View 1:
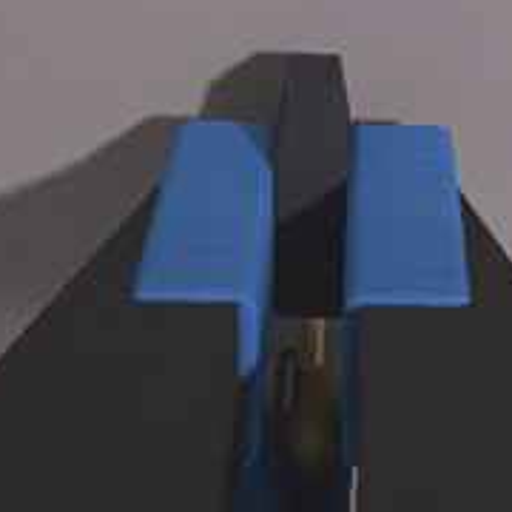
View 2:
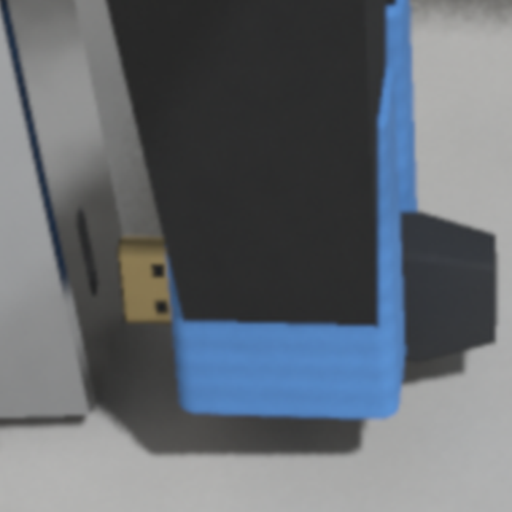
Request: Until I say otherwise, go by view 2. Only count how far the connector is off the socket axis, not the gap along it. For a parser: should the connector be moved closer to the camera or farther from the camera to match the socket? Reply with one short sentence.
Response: It should be moved farther from the camera.
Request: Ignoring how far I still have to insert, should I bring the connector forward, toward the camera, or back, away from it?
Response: I should bring it back.
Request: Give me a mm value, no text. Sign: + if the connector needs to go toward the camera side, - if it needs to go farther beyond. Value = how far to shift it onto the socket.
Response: -0.8
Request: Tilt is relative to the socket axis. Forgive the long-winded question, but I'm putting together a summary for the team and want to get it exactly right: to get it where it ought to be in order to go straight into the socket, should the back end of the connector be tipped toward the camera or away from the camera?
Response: Toward
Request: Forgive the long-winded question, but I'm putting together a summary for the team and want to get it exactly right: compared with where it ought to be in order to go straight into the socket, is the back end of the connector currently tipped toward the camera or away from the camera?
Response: Away
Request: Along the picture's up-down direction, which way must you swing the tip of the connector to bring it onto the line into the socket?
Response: Downward
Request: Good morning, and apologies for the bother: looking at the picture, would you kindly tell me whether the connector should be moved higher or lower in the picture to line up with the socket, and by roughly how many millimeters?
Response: Higher, by 2.5 mm
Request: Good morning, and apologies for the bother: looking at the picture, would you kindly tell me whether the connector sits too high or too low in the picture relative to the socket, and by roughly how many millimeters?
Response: Too low, by 2.5 mm
